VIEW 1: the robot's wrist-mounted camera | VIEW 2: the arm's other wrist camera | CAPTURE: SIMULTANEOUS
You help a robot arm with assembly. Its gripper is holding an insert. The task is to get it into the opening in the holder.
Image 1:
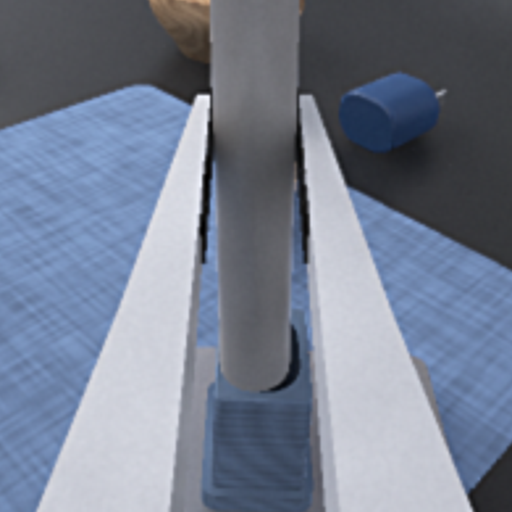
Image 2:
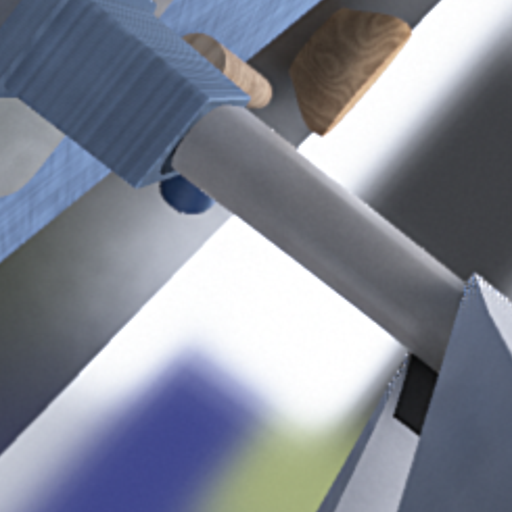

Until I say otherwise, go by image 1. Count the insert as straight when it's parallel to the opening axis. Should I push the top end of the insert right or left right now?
Right
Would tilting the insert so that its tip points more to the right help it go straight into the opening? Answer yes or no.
no
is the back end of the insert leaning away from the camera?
no
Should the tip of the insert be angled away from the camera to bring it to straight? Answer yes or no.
no
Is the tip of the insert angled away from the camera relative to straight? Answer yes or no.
yes
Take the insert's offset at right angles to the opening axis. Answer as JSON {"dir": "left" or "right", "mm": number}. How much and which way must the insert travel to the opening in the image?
{"dir": "right", "mm": 2}
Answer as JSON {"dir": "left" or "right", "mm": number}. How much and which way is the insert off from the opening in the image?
{"dir": "left", "mm": 2}
